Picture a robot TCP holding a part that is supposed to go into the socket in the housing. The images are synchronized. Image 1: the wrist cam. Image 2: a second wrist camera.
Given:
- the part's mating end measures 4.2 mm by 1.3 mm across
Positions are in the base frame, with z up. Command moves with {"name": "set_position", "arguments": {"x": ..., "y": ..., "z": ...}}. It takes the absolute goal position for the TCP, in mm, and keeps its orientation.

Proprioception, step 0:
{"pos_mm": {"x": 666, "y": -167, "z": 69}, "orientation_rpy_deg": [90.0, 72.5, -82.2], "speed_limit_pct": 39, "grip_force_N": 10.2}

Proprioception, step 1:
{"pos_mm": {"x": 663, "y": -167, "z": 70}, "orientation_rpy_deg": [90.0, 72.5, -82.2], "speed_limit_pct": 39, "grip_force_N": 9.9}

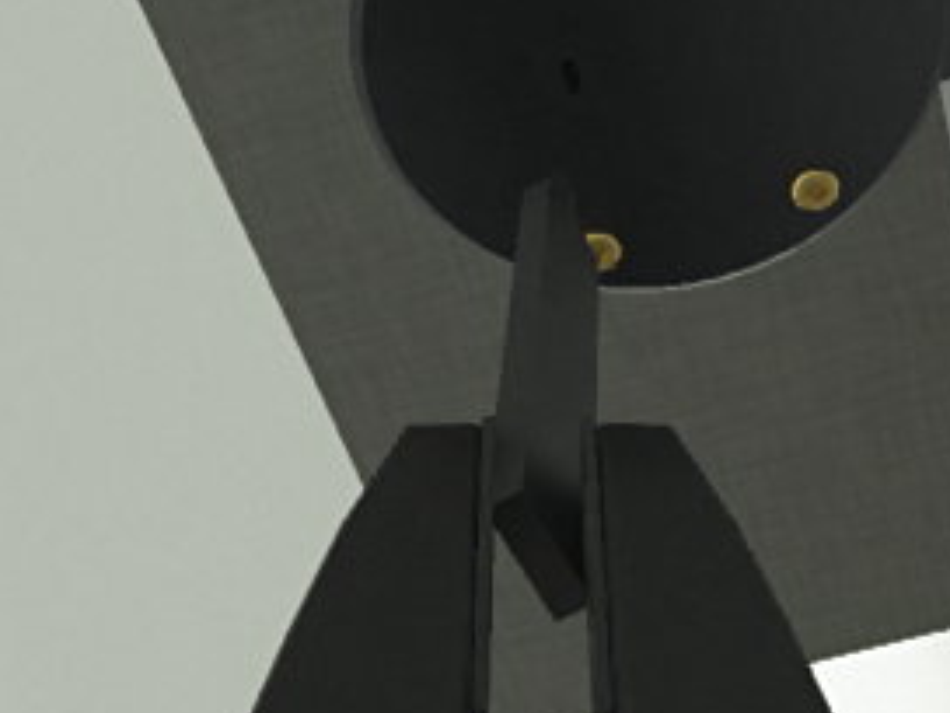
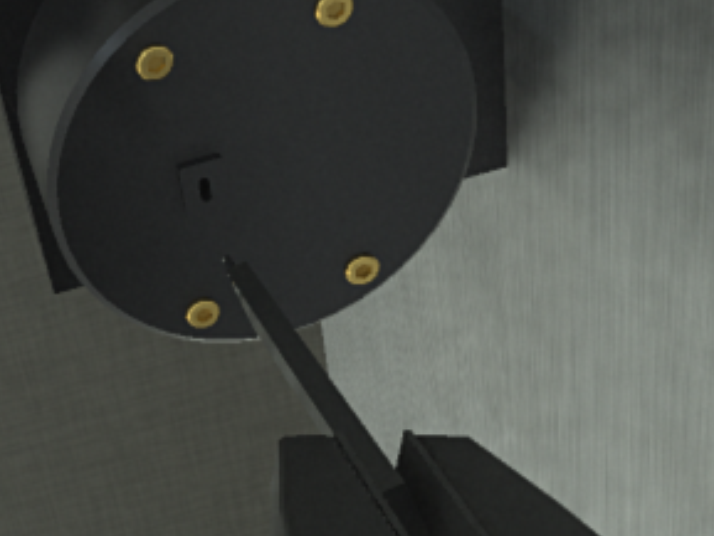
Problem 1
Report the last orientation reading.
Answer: [90.0, 72.5, -82.2]
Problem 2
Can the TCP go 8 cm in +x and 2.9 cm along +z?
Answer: {"name": "set_position", "arguments": {"x": 743, "y": -167, "z": 99}}
